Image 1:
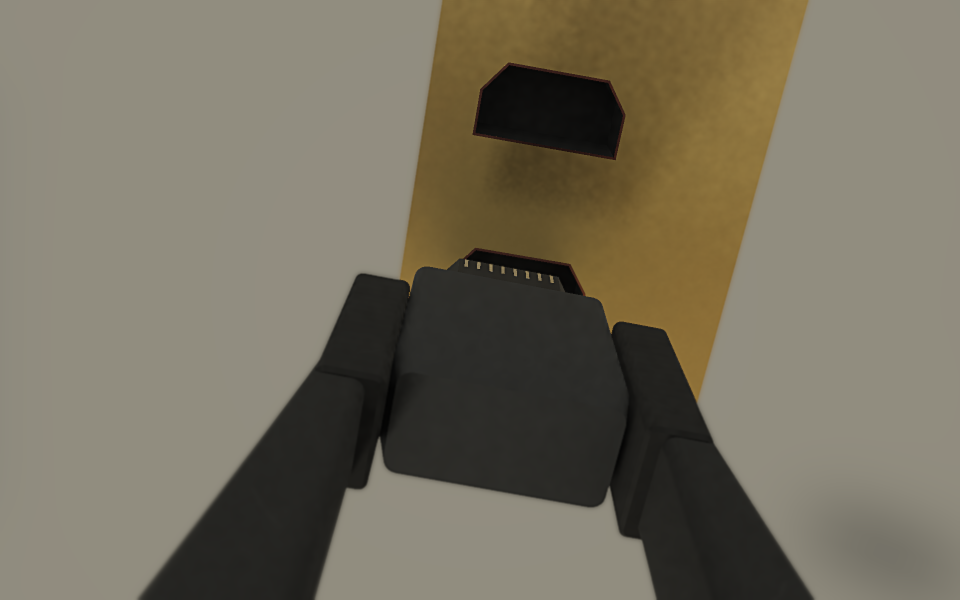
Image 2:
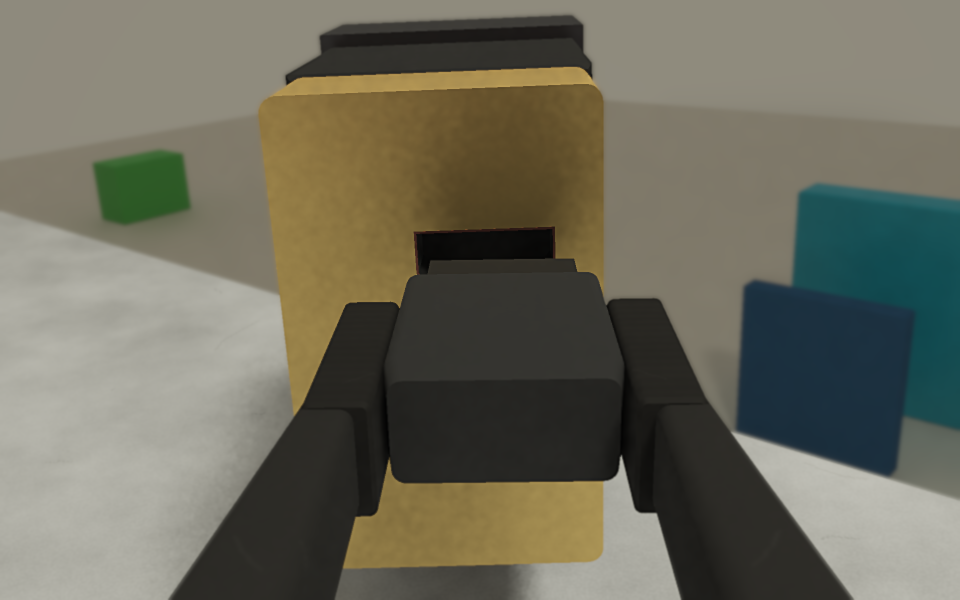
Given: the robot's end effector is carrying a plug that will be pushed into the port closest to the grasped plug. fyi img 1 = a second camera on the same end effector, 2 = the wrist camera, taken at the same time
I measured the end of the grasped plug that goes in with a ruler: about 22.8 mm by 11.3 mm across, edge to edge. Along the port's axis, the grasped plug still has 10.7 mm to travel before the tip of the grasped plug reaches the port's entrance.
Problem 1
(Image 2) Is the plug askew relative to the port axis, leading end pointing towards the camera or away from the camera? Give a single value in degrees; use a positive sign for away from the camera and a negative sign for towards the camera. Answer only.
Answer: 0

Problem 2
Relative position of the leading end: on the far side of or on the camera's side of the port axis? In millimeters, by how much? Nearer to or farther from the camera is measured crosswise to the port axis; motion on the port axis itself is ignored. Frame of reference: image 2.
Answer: 1 mm to the far side

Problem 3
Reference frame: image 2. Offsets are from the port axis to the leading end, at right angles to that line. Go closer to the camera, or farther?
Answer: Closer.

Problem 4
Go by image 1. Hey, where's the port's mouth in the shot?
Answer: (516, 289)

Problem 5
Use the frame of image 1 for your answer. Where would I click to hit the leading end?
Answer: (501, 299)

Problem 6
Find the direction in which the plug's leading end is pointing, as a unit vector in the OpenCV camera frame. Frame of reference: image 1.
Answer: [0.01, -0.34, 0.94]

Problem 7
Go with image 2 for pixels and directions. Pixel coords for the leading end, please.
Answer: (502, 292)

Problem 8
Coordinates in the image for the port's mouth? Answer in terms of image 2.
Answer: (485, 264)

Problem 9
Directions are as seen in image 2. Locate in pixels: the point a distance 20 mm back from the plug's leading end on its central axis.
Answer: (503, 339)

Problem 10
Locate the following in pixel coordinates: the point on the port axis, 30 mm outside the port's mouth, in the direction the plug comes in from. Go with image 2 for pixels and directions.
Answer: (483, 328)

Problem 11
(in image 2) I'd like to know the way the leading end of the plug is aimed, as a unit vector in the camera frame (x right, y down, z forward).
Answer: [0.01, -0.34, 0.94]

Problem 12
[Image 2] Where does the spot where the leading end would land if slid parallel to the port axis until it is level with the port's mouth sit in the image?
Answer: (502, 271)

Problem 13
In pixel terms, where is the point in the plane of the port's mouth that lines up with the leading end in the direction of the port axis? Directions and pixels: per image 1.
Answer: (501, 278)
